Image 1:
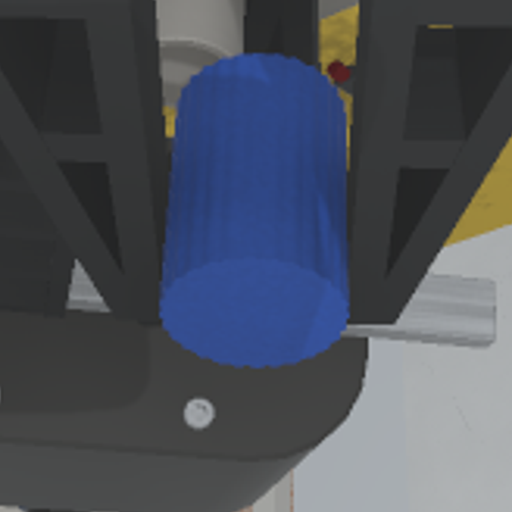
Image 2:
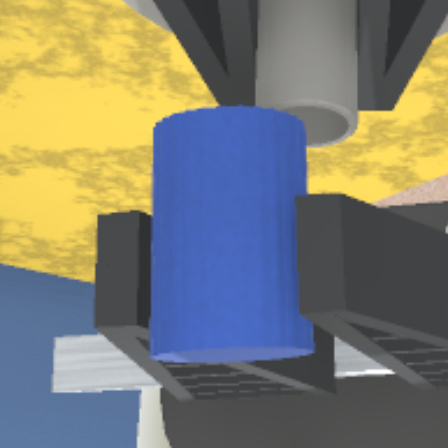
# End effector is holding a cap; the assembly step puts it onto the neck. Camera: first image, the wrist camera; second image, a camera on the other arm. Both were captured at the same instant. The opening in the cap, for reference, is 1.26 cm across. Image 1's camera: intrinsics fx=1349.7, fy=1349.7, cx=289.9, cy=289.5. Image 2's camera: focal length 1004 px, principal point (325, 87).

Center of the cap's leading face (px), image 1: (261, 114)
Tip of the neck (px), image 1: (181, 75)
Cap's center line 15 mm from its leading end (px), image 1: (256, 236)
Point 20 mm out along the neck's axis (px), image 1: (171, 263)
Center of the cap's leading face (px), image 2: (229, 129)
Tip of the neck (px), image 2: (306, 126)
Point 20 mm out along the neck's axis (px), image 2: (304, 301)
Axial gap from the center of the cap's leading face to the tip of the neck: 2 mm
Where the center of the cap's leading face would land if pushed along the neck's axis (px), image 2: (230, 116)
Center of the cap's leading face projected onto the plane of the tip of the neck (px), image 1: (261, 100)

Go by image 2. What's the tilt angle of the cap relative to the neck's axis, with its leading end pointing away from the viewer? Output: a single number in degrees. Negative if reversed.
-10

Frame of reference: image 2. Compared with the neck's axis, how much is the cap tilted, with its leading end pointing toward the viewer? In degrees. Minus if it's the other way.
10

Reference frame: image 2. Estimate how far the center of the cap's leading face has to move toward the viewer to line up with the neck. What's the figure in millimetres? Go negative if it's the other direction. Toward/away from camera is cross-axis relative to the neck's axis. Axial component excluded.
-2

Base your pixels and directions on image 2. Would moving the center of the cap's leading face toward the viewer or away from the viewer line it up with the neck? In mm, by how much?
2 mm away

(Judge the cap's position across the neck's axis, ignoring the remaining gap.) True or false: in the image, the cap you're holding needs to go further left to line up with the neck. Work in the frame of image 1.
True

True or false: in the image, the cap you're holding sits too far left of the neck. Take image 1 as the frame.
False

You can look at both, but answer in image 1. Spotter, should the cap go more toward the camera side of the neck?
Yes

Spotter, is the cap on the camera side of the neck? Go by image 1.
No
